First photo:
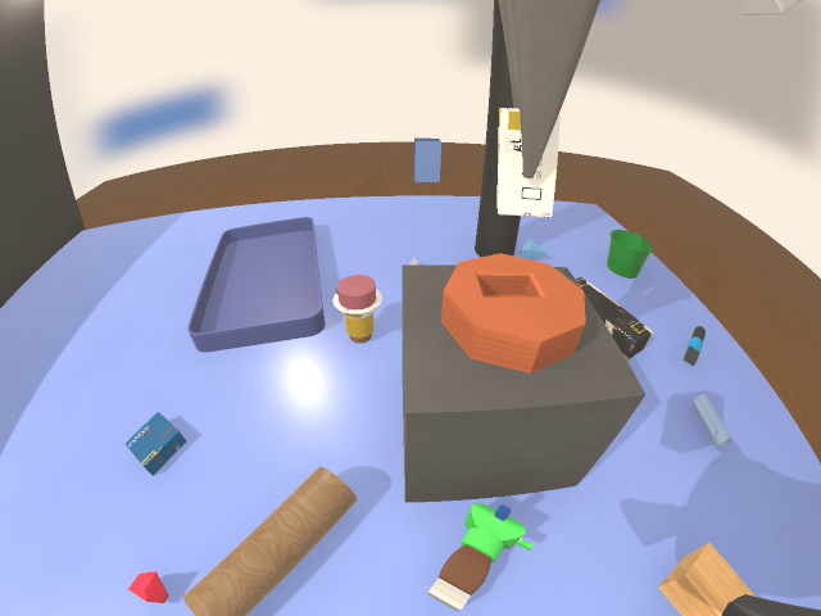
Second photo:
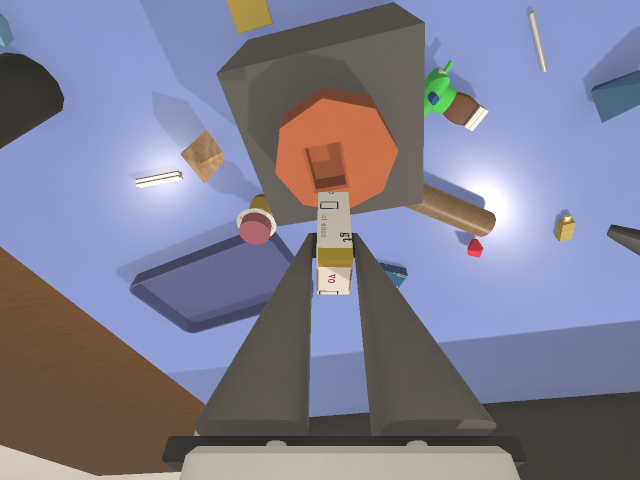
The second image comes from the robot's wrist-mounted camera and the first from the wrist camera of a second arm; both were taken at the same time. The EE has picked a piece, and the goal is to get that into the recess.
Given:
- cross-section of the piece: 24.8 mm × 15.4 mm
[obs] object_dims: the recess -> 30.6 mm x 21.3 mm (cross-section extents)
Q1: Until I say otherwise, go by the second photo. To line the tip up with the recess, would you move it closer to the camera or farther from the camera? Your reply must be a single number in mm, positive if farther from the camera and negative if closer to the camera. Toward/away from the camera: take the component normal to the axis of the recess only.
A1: -1
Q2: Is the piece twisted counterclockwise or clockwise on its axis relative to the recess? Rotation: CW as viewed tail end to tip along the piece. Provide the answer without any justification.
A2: clockwise
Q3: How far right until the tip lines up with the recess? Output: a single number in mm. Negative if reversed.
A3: -3
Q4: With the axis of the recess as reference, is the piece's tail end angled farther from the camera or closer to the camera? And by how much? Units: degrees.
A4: farther, 5°
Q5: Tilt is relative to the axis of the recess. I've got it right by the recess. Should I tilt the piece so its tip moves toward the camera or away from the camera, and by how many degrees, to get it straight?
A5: Tip away from the camera, 5°
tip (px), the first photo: (523, 210)
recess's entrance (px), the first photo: (509, 283)
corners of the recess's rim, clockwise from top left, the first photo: (478, 272), (530, 273), (542, 295), (486, 295)
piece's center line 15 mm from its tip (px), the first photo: (525, 180)
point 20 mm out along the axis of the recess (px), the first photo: (516, 250)
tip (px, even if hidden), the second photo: (332, 209)
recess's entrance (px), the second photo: (326, 168)
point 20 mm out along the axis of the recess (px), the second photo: (326, 185)
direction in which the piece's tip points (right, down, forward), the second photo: [0.02, -0.73, 0.68]
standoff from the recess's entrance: 43 mm
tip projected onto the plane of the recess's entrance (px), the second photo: (331, 169)
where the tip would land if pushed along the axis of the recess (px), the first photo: (509, 286)
